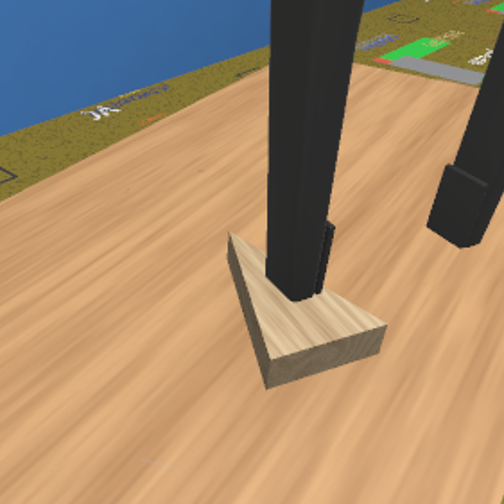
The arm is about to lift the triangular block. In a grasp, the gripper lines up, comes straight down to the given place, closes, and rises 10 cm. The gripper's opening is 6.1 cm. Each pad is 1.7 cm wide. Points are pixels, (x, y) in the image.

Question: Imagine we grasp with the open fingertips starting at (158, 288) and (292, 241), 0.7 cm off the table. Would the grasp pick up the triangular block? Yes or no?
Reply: Yes
